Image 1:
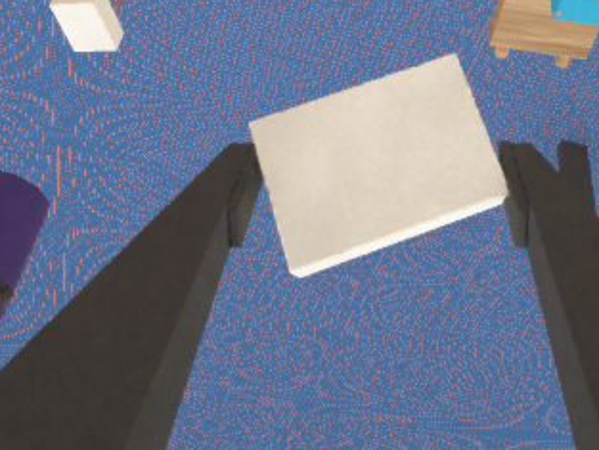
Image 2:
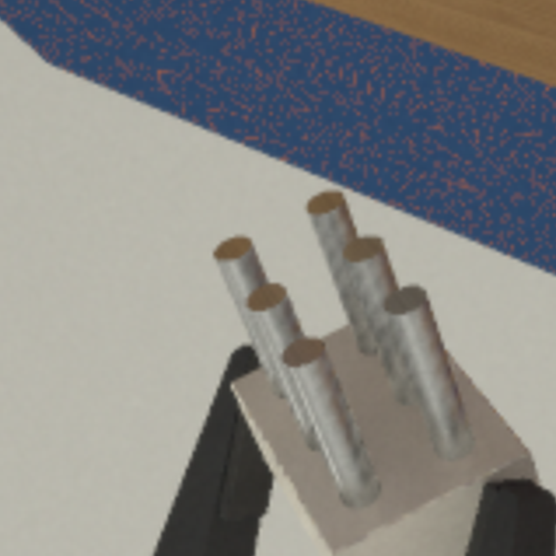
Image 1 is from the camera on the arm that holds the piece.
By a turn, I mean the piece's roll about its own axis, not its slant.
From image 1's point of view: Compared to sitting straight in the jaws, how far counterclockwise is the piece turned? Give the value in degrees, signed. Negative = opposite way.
19
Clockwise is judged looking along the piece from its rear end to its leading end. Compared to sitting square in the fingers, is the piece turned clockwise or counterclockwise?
counterclockwise
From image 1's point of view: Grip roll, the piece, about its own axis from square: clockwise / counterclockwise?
counterclockwise
